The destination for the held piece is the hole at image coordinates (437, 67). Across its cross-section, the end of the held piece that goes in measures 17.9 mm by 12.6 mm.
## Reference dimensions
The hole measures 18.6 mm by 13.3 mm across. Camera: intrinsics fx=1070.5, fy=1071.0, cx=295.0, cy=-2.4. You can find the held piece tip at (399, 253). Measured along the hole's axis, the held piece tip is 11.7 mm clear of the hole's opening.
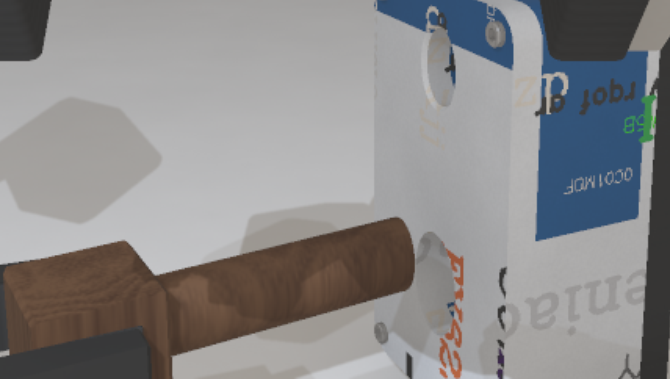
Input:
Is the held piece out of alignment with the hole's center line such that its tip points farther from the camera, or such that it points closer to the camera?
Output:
Farther
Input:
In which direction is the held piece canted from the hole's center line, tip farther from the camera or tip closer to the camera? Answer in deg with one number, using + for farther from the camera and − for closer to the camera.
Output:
+3
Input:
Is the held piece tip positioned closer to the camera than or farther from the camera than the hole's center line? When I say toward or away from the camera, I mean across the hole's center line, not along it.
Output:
Farther
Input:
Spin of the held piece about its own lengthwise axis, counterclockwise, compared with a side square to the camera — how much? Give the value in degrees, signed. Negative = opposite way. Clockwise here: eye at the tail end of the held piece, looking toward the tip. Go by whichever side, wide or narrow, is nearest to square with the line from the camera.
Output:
-32
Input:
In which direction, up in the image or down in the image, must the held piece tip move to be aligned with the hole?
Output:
Up
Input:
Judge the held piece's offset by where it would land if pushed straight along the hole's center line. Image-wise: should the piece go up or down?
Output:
Up
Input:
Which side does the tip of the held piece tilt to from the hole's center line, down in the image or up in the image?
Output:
Up
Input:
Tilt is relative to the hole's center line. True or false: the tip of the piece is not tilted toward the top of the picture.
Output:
False
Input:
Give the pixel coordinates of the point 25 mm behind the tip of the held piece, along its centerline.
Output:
(304, 279)
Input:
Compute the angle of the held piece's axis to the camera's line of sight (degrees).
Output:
61
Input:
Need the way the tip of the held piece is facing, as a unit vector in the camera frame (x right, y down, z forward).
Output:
[0.89, -0.12, 0.44]
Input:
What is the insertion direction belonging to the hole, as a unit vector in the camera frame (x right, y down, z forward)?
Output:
[0.92, -0.10, 0.39]
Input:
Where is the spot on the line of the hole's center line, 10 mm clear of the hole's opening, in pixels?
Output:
(399, 73)
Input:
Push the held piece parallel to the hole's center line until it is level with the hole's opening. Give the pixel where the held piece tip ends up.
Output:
(443, 244)
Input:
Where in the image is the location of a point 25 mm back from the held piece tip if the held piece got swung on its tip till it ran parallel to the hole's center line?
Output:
(301, 275)
